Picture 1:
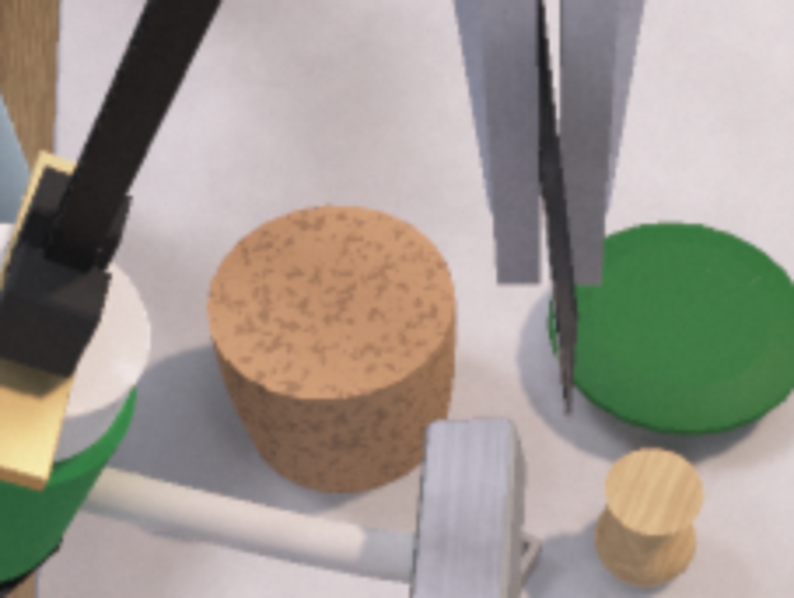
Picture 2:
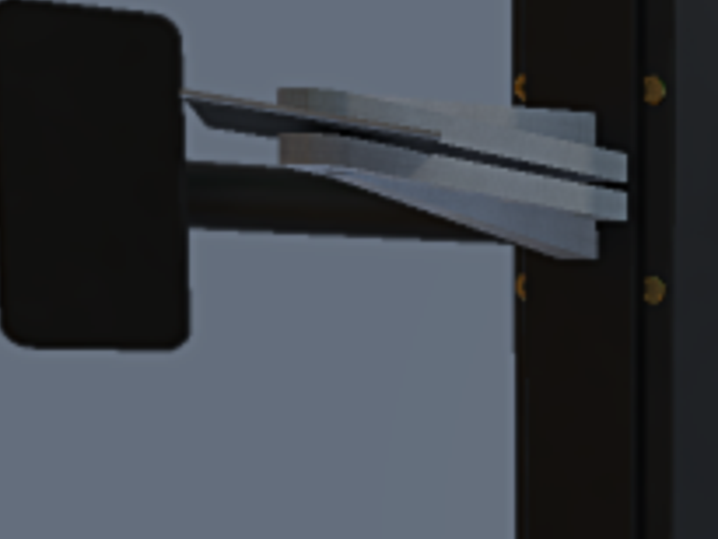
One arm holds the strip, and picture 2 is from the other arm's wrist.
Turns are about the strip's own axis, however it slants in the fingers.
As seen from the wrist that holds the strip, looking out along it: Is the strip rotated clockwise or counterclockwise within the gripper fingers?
counterclockwise

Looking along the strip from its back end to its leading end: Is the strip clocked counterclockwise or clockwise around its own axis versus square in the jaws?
counterclockwise

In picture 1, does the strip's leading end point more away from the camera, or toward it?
away

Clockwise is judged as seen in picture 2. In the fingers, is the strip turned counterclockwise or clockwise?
clockwise
